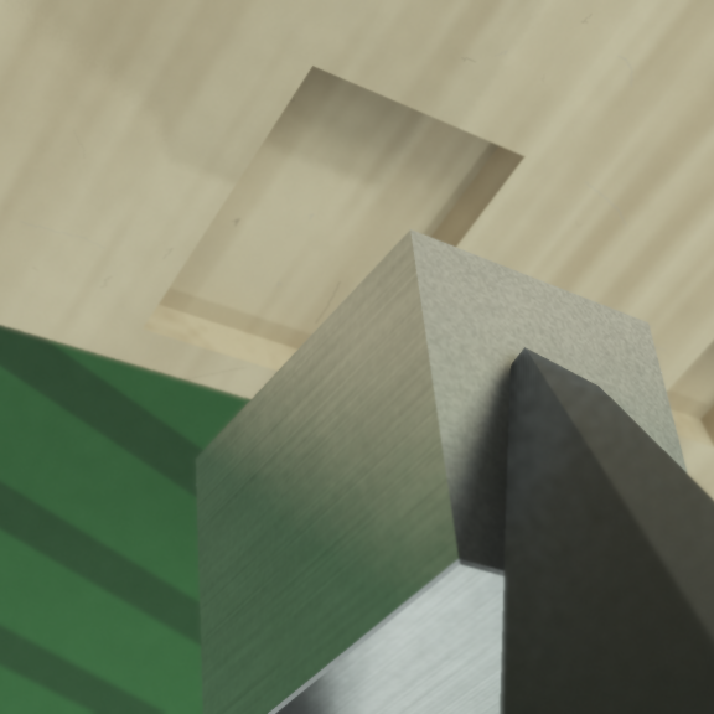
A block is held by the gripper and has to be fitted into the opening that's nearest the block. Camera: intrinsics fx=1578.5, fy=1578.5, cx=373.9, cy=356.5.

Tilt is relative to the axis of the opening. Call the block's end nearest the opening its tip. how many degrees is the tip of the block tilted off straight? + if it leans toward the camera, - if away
+7°

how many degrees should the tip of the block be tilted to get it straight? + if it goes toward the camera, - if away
-7°

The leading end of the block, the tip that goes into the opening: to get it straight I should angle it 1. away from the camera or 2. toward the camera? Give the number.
1

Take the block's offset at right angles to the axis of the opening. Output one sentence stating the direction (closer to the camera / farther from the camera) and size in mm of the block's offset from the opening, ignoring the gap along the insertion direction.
The block is 6.4 mm closer to the camera.

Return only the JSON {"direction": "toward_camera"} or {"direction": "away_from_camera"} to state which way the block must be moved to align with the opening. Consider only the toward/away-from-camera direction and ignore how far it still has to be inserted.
{"direction": "away_from_camera"}

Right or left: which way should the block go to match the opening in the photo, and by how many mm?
Left, 4.1 mm

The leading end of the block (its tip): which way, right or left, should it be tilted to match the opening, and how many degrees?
Left, 8°

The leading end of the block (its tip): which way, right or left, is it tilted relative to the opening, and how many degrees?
Right, 8°
